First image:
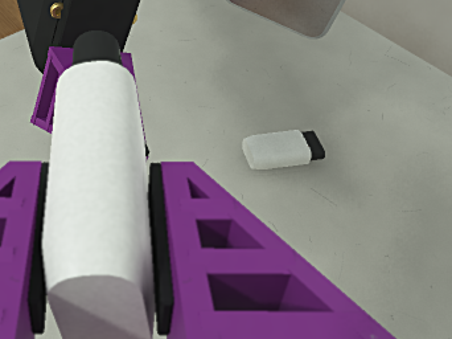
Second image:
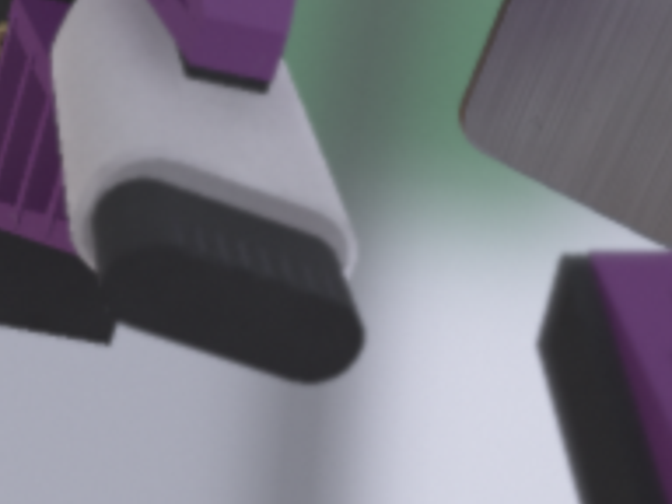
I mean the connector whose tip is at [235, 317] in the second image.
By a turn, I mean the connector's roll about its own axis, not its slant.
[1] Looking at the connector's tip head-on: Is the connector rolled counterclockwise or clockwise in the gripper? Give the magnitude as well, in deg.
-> clockwise, 9°
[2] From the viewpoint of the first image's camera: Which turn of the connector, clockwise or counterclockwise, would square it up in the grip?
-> clockwise
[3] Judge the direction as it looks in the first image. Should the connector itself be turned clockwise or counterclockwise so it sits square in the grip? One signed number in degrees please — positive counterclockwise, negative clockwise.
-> -9
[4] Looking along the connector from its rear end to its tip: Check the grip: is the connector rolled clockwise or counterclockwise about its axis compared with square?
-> counterclockwise
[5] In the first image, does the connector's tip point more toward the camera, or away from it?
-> away
